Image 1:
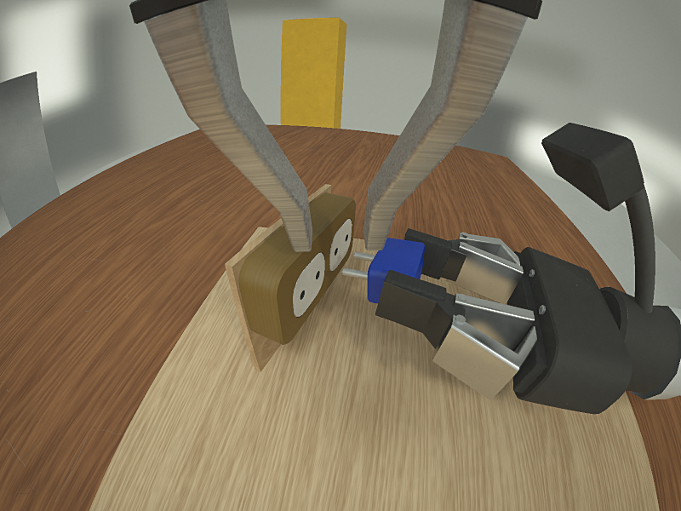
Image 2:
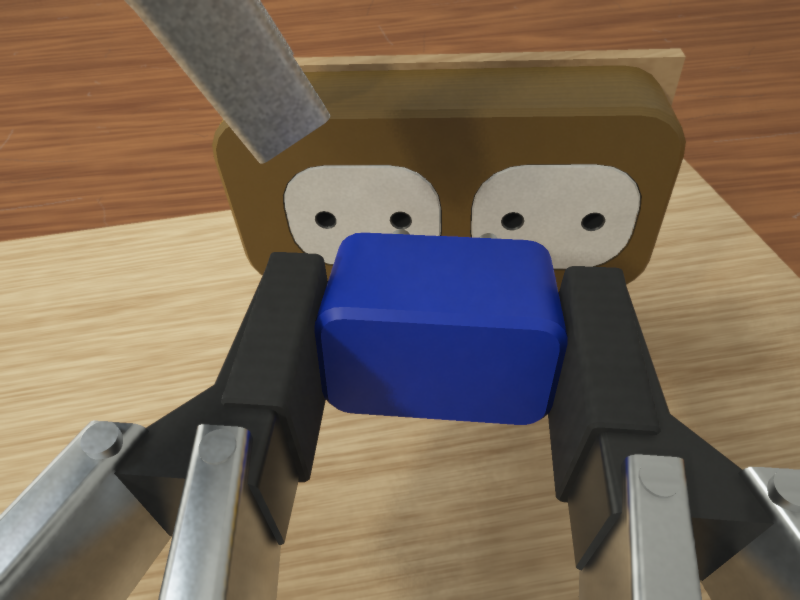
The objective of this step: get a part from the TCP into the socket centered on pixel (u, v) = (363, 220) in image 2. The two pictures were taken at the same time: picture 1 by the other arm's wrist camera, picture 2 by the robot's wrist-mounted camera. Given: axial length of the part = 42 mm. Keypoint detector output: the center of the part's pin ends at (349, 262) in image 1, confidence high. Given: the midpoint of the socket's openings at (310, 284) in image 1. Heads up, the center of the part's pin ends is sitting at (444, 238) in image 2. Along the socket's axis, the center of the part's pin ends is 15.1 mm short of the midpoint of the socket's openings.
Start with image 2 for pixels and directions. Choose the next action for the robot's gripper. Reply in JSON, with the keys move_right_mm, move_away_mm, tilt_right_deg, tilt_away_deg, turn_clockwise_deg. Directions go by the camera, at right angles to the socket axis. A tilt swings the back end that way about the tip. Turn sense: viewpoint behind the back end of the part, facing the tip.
{"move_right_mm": -19.4, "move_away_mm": 10.1, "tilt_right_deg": 1, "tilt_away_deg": 7, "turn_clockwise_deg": -3}
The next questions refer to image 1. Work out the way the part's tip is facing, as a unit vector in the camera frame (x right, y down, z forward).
[-0.93, -0.15, 0.34]
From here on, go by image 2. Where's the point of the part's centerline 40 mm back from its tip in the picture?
(437, 367)
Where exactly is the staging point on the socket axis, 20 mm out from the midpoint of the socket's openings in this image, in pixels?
(351, 274)
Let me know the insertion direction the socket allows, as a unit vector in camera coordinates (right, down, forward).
[0.09, -0.71, 0.70]
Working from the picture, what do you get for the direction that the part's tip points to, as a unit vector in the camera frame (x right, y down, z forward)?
[0.09, -0.62, 0.78]
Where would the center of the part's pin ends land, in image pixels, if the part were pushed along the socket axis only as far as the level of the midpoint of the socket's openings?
(446, 198)
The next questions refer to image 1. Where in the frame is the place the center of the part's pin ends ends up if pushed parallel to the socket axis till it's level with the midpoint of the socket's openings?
(326, 256)
